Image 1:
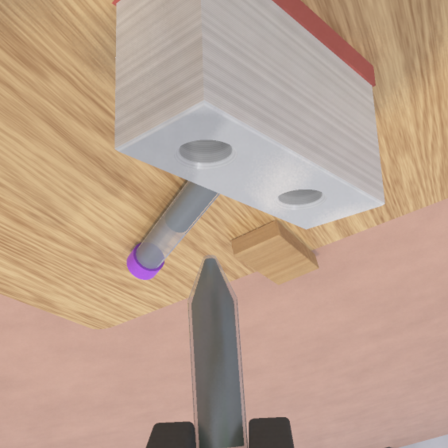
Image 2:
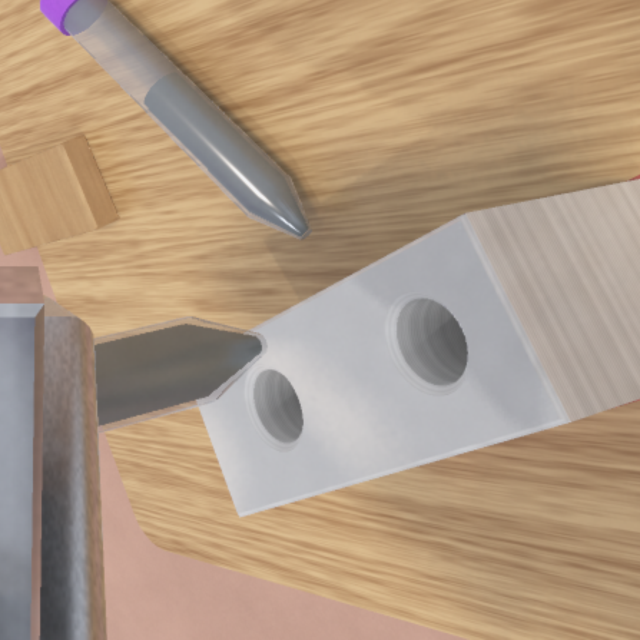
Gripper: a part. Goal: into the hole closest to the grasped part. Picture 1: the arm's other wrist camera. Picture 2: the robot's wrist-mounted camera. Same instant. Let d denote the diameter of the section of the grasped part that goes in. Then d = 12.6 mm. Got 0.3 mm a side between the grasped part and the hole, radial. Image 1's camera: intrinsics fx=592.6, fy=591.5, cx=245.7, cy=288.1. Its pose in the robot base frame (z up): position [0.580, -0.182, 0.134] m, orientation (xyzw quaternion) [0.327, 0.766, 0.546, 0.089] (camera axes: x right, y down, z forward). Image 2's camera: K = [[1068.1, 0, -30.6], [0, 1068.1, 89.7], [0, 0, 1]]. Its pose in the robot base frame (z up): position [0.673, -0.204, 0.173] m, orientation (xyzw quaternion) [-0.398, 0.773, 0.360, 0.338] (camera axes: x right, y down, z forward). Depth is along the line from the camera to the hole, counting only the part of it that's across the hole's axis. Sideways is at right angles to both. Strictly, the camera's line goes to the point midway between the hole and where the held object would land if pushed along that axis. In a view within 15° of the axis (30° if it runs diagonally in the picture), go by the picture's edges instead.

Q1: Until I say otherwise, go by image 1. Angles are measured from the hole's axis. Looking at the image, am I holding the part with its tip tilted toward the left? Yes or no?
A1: Yes
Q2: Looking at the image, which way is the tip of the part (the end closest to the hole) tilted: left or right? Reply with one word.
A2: left
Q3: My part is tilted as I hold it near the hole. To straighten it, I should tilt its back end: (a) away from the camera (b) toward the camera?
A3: b
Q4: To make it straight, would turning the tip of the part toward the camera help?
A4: No
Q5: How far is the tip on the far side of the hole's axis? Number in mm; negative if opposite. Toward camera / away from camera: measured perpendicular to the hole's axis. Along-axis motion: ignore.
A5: 10
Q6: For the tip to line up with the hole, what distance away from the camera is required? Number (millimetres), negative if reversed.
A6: -10
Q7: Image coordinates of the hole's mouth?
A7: (205, 155)
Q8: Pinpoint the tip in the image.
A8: (209, 256)
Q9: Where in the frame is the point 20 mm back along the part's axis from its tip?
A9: (214, 334)
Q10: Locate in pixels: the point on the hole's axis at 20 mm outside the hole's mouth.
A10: (208, 231)
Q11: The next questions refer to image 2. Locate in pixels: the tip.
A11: (260, 343)
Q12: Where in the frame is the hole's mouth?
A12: (424, 343)
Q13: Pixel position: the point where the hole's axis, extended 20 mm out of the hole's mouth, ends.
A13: (325, 369)
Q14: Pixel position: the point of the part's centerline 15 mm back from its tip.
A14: (177, 364)
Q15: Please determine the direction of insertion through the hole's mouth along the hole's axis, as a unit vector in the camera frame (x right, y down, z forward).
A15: [0.90, -0.09, 0.43]
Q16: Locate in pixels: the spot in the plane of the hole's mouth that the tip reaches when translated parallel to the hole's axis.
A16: (374, 316)
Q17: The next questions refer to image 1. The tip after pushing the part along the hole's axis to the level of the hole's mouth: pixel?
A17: (207, 173)
